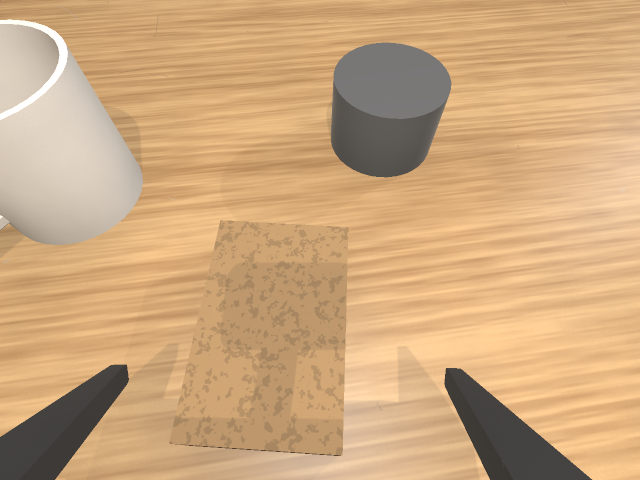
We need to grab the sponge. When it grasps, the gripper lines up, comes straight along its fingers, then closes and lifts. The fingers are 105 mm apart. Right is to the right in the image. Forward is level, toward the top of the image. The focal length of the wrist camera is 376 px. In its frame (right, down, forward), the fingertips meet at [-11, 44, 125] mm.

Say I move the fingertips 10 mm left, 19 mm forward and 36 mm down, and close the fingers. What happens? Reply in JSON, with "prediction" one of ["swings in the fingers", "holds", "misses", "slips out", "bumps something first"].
{"prediction": "holds"}
